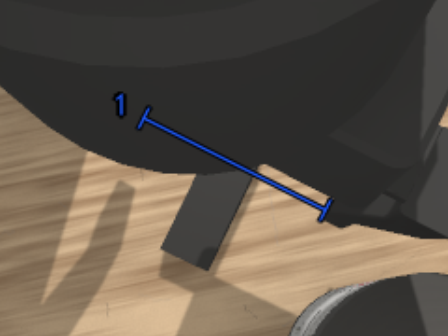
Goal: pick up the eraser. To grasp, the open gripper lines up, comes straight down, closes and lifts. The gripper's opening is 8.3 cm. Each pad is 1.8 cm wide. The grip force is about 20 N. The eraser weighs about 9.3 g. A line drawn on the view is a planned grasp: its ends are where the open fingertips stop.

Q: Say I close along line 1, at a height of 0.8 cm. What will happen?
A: It's held firmly, and lifts cleanly.
